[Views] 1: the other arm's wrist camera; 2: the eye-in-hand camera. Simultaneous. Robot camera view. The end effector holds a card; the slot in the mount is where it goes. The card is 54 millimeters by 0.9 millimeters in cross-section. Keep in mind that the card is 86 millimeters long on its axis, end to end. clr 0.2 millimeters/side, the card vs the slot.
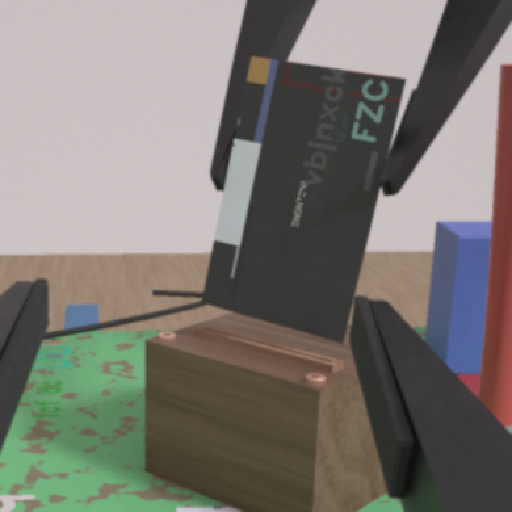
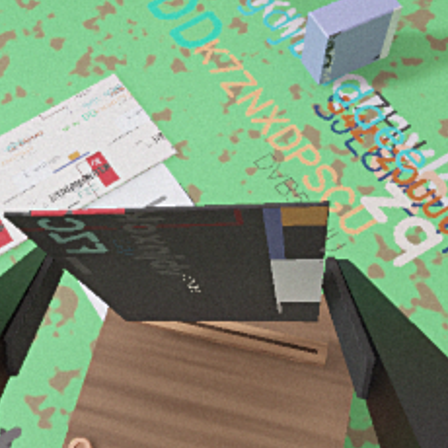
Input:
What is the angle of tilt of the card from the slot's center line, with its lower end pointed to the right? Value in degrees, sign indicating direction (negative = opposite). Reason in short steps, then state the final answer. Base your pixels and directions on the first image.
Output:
Lower end at (269, 322)
50 mm back along its center line: (301, 177)
If it were straight, that would be at (276, 176)
The difference has a component of 25.7 px to the right
At about 3.06 px/mm, that's 25.7 / 3.06 = 8.4 mm
Its top leans asin(8.4 / 50) = 10° that way, so its lower end points to the left
=> -10

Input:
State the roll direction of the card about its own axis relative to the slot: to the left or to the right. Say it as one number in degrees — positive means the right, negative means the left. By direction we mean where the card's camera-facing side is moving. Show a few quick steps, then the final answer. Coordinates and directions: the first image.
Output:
Across its lower end, its midline runs from (205, 303) to (338, 342)
Matched to the slot, that would run from (213, 303) to (331, 343)
So it's rolled about 12° to the right
=> 12

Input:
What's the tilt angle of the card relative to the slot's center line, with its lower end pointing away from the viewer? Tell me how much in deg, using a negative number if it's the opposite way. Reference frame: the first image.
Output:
-6

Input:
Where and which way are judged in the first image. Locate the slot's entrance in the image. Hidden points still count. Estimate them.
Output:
(265, 344)

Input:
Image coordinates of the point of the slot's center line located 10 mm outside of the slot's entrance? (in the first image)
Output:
(266, 316)

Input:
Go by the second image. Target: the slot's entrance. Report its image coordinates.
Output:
(223, 330)

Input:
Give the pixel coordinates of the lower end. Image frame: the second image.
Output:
(219, 320)

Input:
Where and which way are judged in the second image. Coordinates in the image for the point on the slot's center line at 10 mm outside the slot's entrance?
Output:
(224, 317)

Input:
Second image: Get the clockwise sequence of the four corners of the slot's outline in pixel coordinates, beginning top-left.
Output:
(138, 308), (314, 349), (313, 353), (137, 312)

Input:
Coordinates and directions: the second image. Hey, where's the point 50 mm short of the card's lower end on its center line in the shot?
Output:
(192, 270)

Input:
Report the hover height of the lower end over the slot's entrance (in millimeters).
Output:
8.0 mm

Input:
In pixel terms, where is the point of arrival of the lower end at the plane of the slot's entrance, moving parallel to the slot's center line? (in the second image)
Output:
(219, 330)

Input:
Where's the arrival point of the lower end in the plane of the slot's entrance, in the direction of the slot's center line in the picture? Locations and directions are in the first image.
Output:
(268, 344)
